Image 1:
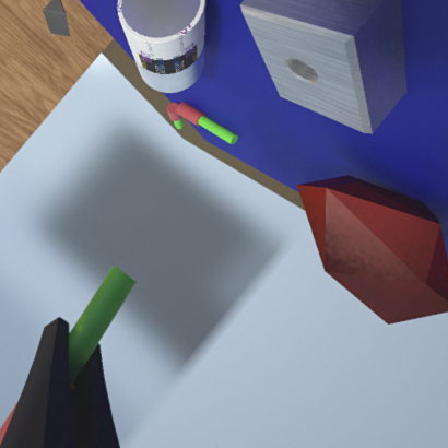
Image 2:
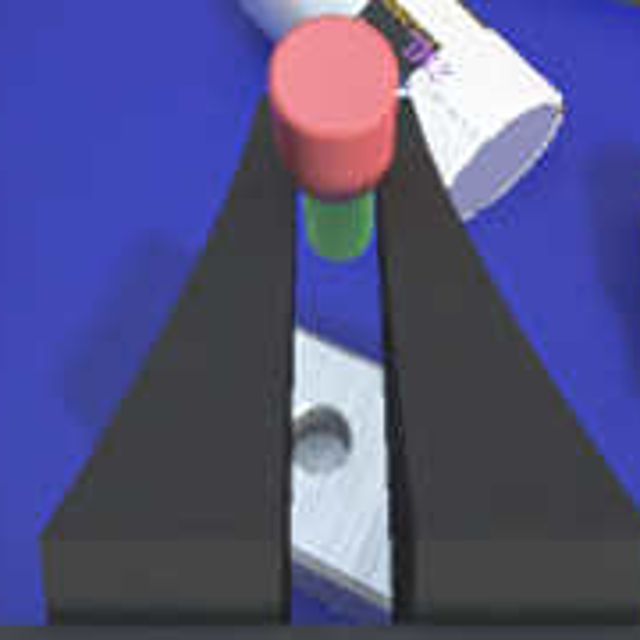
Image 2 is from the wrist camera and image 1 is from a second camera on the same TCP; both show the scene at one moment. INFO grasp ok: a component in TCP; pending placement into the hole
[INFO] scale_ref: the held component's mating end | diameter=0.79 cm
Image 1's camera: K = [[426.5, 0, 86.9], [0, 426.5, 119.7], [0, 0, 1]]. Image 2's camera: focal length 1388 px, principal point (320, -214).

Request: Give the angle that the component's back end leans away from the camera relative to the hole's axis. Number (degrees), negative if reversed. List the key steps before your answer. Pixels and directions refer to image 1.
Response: If it were straight, the component would be seen about 100° from end-on
It's seen about 91° from end-on
Its back end leans 100 - 91 = 9° towards the camera, so its leading end points away from the camera
=> -9
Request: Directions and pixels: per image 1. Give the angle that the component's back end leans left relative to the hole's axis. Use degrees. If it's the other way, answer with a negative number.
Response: -7
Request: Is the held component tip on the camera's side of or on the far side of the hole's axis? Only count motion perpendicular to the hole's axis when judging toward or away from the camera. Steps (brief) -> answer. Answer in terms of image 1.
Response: Image 1: leading end at (125, 273), hole at (301, 70)
Image 2: leading end at (339, 226), hole at (319, 437)
Let g be the gap along the axis, d the offset away from image 1's camera, and s the offset to the right in image 1
s ≈ -2.1 mm
In image 1 it looks 70.7 mm out along the axis: 0.92 g + 0.39 d = 70.7
In image 2 it looks 22.6 mm out along the axis: 0.3 g + 0.8 d - 0.52 s = 22.6
Solving: g = 77.8 mm, d = -2.3 mm
=> camera's side
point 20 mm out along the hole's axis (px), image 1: (258, 123)
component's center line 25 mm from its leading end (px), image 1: (74, 353)
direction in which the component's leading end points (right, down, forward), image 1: [0.57, -0.79, 0.21]
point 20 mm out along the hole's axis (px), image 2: (318, 393)
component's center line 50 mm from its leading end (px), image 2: (332, 84)
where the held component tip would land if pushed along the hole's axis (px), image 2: (337, 441)
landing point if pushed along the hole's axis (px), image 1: (296, 64)
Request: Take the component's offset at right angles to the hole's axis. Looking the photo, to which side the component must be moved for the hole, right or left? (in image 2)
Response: Left
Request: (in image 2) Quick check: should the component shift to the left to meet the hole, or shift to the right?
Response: It should shift to the left.
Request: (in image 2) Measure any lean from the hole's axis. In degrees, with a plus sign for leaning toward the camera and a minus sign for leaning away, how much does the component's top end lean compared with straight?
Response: +11°
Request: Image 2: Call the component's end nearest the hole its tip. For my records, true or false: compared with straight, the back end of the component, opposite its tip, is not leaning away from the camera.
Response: True
